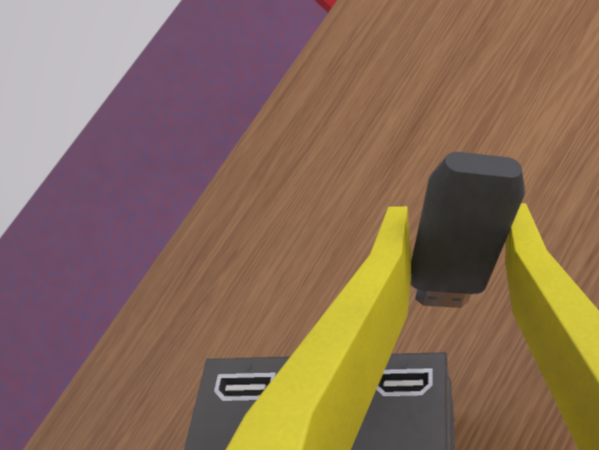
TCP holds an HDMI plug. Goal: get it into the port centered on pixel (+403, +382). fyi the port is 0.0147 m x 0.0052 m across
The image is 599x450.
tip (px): (441, 299)
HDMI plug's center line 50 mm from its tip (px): (483, 165)
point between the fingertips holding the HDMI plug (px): (457, 235)
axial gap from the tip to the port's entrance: 28.8 mm
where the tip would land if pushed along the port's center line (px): (445, 335)
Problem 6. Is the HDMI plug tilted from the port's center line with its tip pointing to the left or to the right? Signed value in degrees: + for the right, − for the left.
-13
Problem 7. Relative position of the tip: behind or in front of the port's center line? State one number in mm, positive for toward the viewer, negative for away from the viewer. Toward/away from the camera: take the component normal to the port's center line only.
-10.1
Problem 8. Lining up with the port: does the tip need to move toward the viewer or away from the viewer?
toward
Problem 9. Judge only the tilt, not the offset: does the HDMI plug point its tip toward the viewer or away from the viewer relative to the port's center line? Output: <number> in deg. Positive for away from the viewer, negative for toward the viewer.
-6
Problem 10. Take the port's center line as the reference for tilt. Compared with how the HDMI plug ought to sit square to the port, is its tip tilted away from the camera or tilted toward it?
Toward it
